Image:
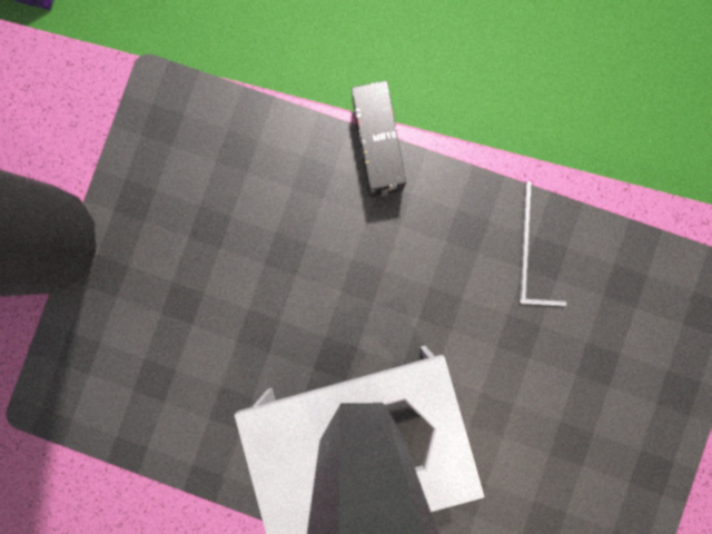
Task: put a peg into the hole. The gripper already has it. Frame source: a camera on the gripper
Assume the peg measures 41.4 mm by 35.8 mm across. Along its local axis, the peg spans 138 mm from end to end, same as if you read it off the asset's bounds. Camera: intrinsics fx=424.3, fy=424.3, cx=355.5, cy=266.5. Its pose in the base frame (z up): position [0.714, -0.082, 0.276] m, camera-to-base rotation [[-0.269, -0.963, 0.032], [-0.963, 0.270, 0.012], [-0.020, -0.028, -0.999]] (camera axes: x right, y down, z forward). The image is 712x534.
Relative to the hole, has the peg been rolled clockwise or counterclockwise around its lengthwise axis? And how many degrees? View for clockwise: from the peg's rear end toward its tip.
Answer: clockwise, 15°
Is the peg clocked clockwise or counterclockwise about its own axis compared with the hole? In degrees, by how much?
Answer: clockwise, 15°
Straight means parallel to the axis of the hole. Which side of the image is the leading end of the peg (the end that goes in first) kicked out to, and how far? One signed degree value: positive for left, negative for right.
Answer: 3°
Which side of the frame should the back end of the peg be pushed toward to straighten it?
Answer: Left
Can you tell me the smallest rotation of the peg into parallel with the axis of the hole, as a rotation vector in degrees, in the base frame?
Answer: [-3, 2, 0]
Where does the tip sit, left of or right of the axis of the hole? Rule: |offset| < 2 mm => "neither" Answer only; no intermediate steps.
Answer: left
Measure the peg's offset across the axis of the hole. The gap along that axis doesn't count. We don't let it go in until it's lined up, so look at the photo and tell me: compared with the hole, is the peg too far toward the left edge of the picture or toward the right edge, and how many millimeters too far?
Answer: Toward the left edge, 15.9 mm
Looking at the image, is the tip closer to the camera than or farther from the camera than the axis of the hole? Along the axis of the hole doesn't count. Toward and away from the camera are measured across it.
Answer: closer
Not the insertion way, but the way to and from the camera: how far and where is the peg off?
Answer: 4.5 mm too close to the camera
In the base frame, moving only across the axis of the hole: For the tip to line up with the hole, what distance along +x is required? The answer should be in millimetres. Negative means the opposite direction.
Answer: -7.3
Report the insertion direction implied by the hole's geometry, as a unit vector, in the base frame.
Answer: [0.00, 0.00, -1.00]
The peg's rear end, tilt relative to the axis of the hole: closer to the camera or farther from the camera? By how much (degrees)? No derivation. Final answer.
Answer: farther, 1°
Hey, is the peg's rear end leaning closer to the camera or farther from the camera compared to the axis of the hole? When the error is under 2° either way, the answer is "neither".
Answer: neither
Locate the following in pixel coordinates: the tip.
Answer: [362, 439]
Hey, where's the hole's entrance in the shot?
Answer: [394, 440]
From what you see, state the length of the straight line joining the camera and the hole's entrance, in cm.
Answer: 23.0 cm
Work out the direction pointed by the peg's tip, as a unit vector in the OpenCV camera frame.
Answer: [-0.03, 0.01, 1.00]
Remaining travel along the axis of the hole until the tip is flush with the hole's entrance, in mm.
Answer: 6.9 mm
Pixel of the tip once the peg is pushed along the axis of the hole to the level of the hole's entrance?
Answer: [362, 434]
